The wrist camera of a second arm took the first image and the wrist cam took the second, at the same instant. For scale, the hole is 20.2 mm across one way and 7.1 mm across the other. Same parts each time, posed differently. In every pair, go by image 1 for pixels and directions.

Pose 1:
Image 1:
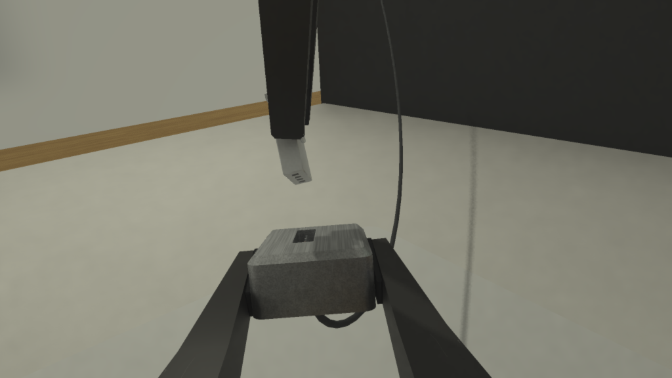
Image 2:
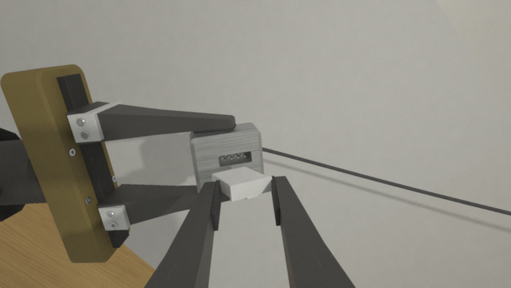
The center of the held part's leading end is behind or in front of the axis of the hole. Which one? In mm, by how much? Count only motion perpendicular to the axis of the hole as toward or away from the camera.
6.6 mm in front
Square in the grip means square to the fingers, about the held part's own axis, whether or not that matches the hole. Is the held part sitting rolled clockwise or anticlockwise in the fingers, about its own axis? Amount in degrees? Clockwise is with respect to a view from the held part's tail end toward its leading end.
1° anticlockwise
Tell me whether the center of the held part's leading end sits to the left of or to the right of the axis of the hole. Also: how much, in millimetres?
0.4 mm left
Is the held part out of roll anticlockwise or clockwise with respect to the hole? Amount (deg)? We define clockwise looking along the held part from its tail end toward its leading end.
3° clockwise
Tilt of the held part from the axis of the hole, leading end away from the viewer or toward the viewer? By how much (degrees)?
17° toward
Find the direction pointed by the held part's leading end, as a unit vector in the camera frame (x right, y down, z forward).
[0.22, 0.96, -0.17]

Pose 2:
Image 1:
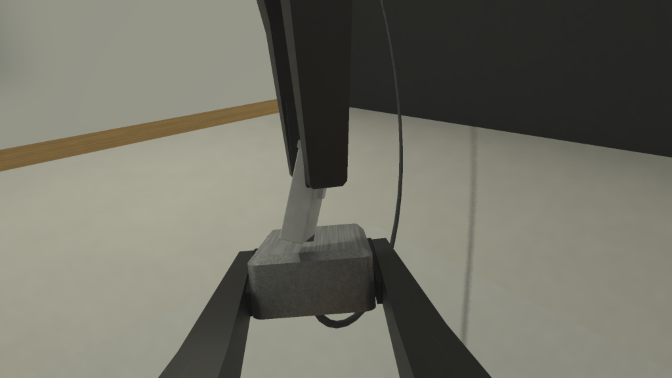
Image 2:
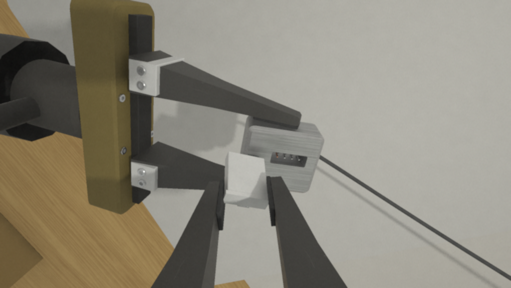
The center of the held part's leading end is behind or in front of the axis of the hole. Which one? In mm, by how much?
24.8 mm in front
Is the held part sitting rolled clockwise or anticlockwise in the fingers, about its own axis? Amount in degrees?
22° clockwise
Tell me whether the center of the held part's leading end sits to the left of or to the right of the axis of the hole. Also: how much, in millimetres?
2.1 mm left
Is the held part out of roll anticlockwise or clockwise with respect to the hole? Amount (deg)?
8° clockwise
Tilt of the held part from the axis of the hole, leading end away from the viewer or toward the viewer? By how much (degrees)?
1° toward
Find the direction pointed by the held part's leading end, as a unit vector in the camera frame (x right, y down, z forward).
[-0.21, 0.98, 0.05]

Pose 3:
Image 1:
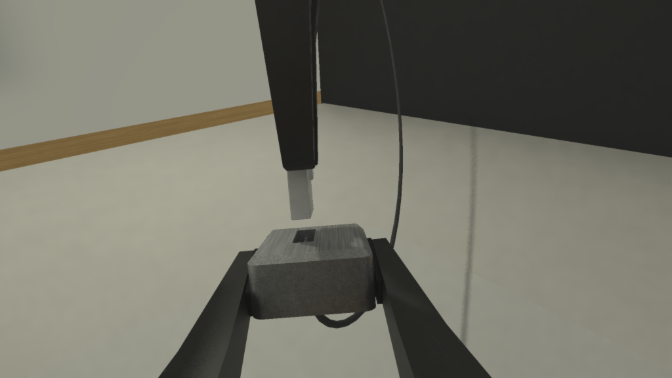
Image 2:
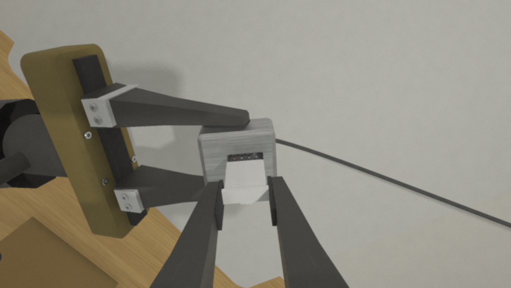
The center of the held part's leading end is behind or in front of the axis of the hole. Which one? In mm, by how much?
0.0 mm
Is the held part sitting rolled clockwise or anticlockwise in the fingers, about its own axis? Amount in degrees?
0°
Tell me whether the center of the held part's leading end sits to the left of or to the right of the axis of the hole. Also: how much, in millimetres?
0.0 mm
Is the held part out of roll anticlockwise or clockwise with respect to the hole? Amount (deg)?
0°
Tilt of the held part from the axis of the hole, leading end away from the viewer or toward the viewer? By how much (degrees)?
0°
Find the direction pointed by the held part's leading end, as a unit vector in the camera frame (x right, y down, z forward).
[0.08, 0.99, 0.10]

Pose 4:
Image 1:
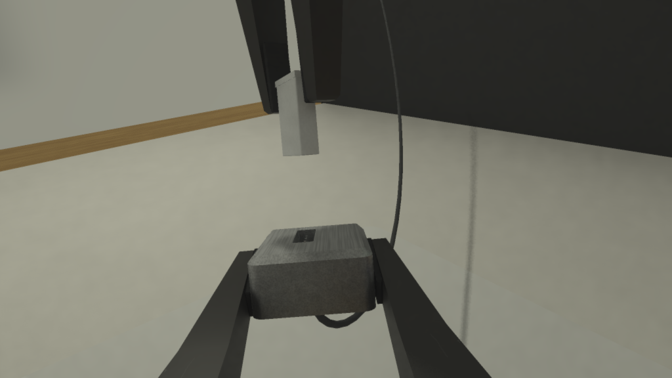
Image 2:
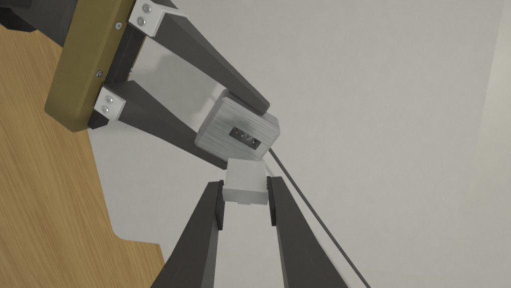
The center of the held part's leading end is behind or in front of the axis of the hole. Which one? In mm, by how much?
1.6 mm behind
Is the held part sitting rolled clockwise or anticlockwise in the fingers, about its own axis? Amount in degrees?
11° clockwise
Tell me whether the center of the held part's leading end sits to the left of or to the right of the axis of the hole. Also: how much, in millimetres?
0.8 mm right
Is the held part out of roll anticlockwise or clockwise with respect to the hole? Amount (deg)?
26° anticlockwise
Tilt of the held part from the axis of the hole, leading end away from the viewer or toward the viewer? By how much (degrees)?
0°
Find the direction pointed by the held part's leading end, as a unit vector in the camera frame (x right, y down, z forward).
[0.08, 0.99, 0.10]

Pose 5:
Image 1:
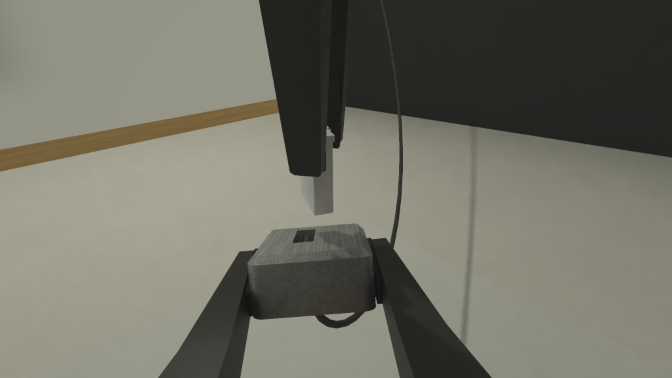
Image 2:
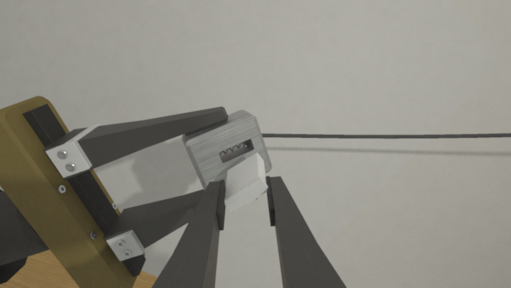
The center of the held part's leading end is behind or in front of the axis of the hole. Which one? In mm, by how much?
0.6 mm in front
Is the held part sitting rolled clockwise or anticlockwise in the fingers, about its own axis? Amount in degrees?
30° anticlockwise
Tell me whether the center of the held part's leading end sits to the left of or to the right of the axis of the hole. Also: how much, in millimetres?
5.1 mm right
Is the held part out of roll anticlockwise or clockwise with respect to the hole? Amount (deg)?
17° anticlockwise
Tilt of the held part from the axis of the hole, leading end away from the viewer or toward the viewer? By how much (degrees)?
20° away
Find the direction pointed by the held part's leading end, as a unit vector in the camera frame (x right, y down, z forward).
[0.01, 0.90, 0.43]

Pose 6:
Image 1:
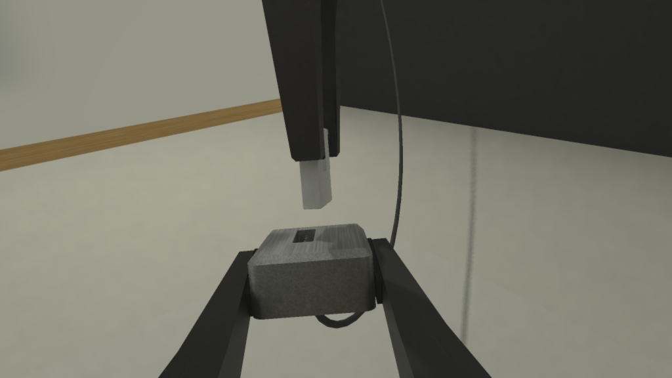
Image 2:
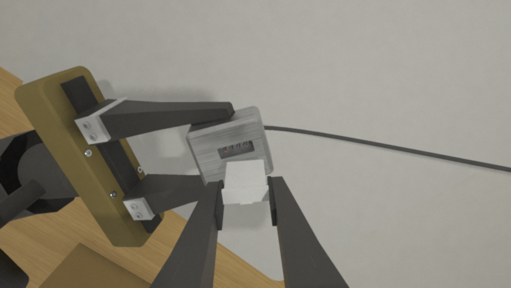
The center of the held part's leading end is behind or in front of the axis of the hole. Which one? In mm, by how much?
3.4 mm behind
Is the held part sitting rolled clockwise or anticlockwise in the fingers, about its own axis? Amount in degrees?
0°
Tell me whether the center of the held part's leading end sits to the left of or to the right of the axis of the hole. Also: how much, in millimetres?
5.9 mm right
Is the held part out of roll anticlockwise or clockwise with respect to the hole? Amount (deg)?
11° clockwise
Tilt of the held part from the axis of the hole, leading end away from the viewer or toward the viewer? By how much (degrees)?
0°
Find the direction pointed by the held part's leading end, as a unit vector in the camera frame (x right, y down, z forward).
[0.08, 0.99, 0.10]
